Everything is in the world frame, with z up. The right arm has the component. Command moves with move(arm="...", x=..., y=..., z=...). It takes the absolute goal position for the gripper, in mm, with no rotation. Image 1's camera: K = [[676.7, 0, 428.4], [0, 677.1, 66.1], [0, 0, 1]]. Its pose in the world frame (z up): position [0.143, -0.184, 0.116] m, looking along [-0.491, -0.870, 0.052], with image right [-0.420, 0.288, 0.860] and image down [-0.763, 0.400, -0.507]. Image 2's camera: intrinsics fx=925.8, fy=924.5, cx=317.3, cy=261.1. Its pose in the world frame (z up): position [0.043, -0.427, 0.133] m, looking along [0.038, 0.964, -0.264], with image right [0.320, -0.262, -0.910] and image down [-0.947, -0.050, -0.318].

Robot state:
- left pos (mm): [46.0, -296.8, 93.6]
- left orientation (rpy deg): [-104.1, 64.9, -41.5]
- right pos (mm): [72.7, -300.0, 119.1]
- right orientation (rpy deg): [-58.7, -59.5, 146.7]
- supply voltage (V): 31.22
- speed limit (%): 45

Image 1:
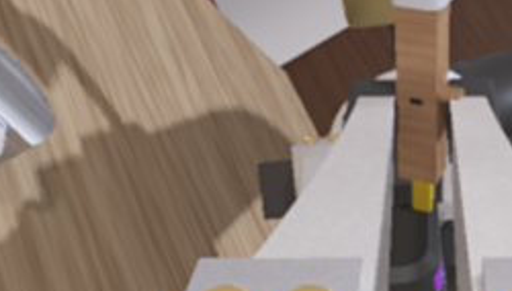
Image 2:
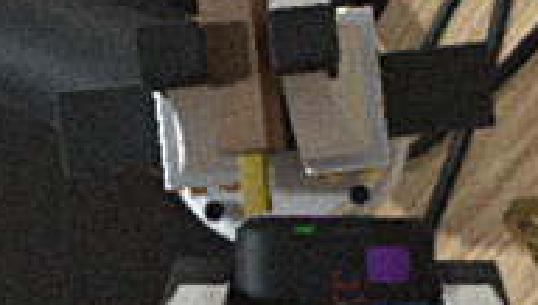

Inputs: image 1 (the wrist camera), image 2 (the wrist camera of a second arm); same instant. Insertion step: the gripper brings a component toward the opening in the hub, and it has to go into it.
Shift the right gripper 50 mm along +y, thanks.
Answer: move(arm="right", x=72.7, y=-250.0, z=119.1)
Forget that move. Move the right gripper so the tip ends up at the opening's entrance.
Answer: move(arm="right", x=73.1, y=-302.8, z=116.8)
